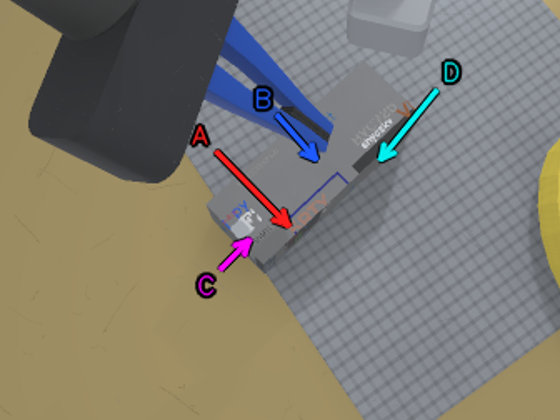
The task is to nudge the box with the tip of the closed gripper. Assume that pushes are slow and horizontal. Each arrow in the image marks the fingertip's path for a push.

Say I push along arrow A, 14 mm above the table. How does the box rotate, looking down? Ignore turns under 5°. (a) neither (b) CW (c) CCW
c
